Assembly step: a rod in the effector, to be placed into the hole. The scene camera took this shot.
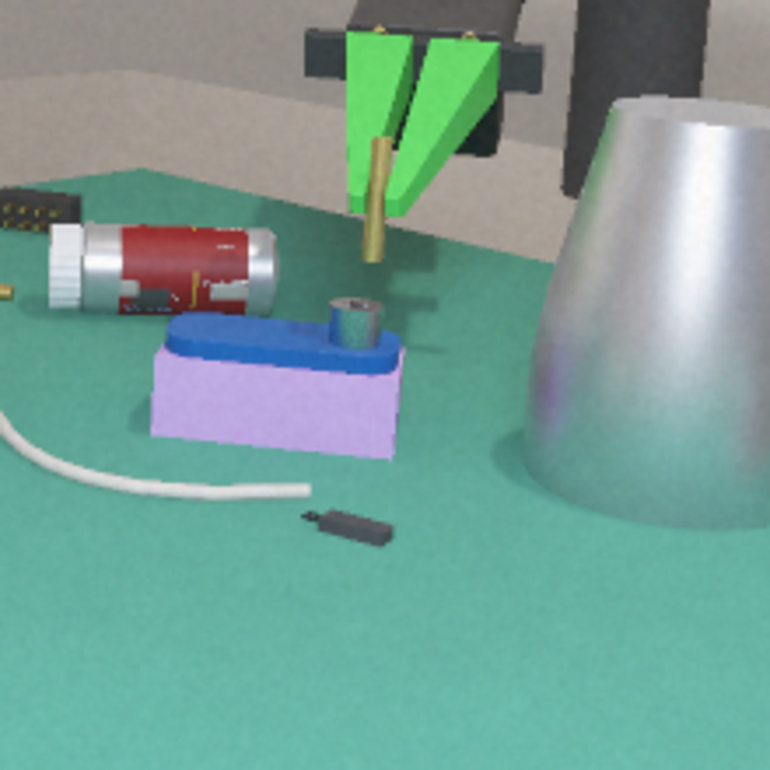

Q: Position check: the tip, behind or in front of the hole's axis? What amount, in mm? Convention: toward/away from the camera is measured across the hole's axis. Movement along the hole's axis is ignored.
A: Hard to tell from this view: probably between 4.0 mm in front and 15.0 mm behind. A closer look or another angle would help.
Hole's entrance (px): [357, 304]
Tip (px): [371, 260]
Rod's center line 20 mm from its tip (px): [377, 201]
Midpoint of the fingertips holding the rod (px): [374, 206]
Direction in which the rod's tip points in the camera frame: [-0.08, 0.99, 0.15]
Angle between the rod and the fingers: 66 degrees
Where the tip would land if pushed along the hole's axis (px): [368, 304]
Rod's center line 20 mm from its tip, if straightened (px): [376, 202]
